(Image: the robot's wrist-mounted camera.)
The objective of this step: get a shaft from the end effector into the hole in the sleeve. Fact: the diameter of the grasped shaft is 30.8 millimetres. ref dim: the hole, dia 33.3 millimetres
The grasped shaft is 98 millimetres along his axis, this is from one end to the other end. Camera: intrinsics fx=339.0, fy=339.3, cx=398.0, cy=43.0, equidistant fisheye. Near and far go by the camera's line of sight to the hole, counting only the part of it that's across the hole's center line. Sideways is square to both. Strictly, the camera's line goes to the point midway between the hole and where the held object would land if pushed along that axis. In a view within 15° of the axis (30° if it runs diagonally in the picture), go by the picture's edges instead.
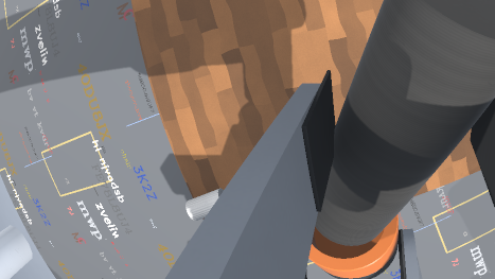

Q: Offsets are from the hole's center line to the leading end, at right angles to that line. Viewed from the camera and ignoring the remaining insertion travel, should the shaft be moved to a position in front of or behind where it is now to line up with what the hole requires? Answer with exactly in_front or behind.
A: in_front
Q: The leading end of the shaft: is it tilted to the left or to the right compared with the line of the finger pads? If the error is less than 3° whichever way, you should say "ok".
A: left
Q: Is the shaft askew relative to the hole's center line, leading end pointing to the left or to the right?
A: left
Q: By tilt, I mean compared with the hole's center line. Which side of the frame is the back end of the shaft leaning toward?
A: Right
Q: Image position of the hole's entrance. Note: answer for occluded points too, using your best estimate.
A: (343,219)
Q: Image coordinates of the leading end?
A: (347,209)
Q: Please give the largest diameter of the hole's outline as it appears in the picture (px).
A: 82
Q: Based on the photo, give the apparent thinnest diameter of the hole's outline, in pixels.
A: 75
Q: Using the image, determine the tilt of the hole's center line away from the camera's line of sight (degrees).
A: 19.2
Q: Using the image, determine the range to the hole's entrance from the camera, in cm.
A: 14.2 cm
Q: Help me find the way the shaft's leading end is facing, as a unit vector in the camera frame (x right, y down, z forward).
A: [-0.35, 0.75, 0.56]
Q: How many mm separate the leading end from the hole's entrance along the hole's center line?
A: 7 mm
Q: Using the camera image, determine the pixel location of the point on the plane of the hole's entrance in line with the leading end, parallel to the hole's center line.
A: (350,214)
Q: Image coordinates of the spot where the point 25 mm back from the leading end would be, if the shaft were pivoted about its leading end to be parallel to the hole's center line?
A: (338,184)
